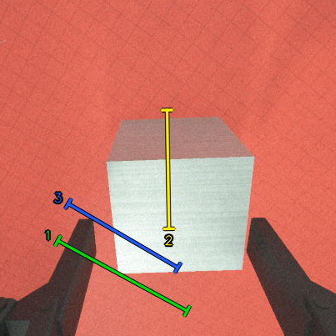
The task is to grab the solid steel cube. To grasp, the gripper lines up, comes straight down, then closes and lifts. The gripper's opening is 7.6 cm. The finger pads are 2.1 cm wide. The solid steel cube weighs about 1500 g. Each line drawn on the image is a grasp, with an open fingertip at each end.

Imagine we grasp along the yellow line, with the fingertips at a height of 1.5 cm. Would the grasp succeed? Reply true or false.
true
